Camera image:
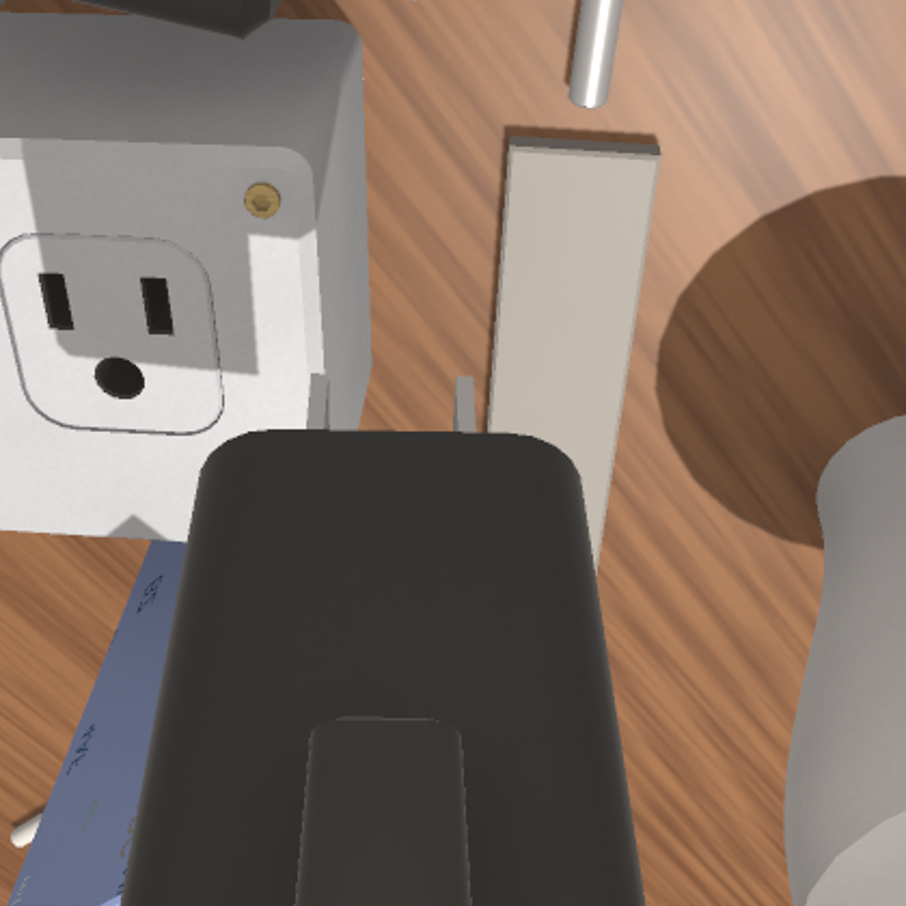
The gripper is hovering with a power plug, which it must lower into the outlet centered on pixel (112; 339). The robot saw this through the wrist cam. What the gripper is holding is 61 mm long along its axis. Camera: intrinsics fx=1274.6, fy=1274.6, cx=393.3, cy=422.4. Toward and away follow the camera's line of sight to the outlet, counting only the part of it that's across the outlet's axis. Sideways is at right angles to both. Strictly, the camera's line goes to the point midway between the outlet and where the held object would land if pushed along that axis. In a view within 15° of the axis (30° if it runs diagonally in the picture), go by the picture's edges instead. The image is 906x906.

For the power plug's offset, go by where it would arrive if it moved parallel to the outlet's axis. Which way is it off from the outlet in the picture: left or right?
Right

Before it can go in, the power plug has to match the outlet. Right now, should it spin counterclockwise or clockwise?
counterclockwise

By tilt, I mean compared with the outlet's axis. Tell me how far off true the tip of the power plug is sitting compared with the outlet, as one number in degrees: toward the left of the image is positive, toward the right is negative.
7°

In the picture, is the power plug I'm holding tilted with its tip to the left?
Yes

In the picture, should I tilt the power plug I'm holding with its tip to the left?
No

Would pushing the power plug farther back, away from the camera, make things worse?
No
